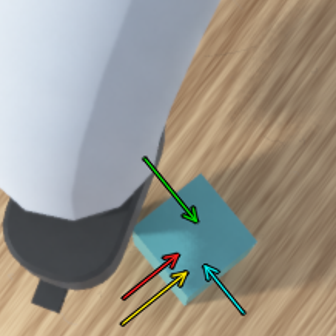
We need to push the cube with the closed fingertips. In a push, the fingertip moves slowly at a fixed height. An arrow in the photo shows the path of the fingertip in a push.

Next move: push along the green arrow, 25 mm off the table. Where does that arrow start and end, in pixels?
From [144, 158] to [196, 221]

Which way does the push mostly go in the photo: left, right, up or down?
down

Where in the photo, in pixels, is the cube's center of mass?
[192, 242]

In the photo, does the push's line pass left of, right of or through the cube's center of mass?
Right of it

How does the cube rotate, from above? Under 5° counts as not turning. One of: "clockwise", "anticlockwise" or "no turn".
clockwise
